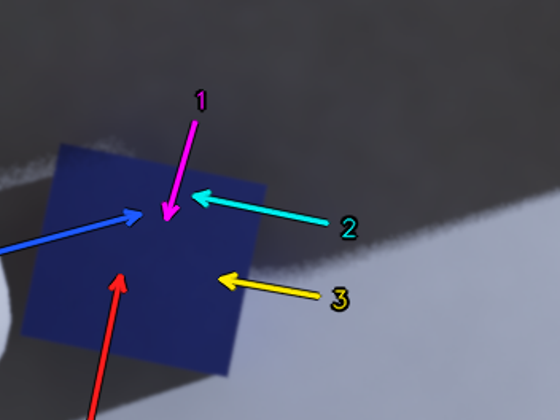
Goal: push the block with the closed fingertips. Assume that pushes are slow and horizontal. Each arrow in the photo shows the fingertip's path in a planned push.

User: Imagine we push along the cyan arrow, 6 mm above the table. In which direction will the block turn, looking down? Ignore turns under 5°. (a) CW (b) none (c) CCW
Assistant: c
